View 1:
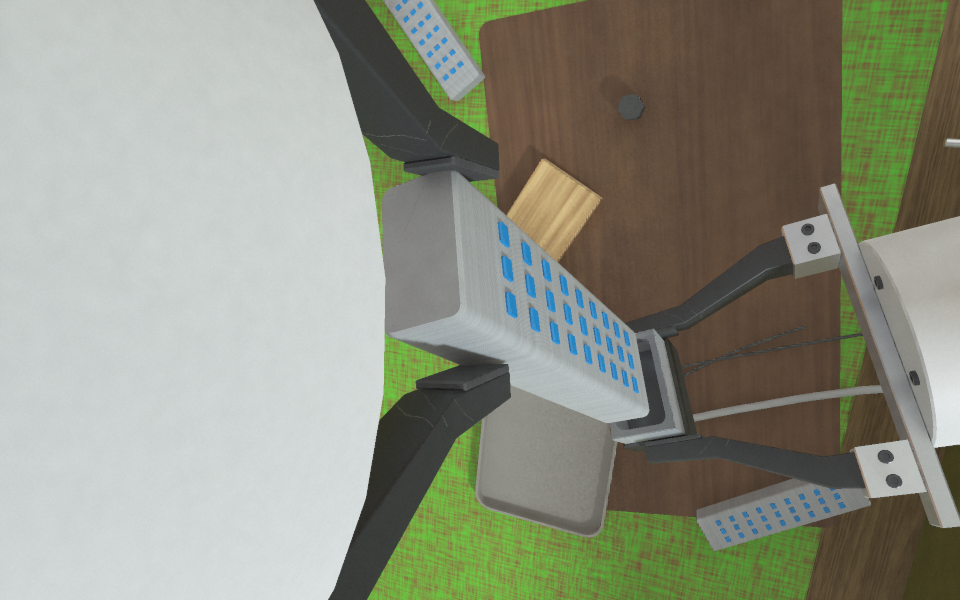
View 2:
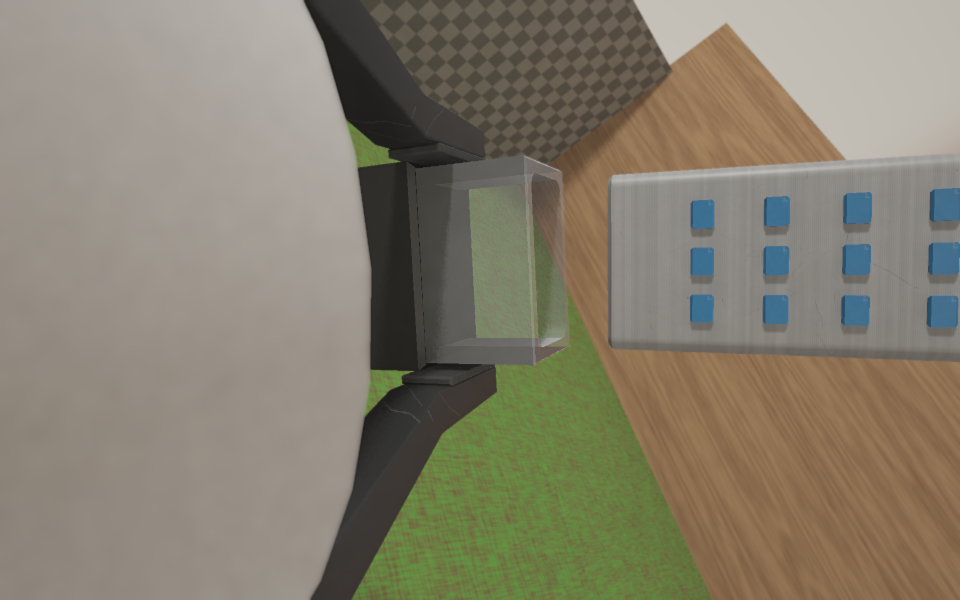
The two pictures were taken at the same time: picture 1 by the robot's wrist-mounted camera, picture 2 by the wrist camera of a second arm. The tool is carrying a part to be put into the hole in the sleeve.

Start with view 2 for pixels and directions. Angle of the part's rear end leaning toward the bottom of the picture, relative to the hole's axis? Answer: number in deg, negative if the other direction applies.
2
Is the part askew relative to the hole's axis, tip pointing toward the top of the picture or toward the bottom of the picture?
Up
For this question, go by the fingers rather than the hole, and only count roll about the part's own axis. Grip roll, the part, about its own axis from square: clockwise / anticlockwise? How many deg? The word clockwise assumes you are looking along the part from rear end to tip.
Anticlockwise, 14°
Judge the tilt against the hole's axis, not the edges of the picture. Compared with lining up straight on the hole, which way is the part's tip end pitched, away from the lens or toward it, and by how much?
Toward the lens, 3°
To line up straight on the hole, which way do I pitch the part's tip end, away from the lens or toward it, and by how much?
Away from the lens, 3°
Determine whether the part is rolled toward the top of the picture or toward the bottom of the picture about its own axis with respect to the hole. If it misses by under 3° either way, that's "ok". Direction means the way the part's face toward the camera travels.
ok
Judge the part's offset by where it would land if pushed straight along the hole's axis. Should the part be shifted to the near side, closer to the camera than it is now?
Yes
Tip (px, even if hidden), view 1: x=618, y=376
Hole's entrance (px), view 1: x=632, y=383
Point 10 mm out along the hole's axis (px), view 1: x=626, y=379
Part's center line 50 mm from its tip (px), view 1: x=571, y=345
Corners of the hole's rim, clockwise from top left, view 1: x=601, y=347, x=648, y=336, x=667, y=422, x=617, y=431
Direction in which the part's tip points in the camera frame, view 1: [0.48, 0.30, 0.83]
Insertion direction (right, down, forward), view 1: [0.43, 0.28, 0.86]
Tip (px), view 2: x=614, y=262
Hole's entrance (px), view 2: x=550, y=260
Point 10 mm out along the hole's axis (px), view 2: x=597, y=257
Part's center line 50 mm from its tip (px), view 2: x=904, y=259
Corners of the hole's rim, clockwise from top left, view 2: x=530, y=171, x=559, y=181, x=566, y=336, x=538, y=349
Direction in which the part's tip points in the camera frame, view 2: [-0.94, -0.01, 0.35]
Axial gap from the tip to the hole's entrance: 13.0 mm
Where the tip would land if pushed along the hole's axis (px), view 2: x=553, y=265
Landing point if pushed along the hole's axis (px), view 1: x=626, y=381
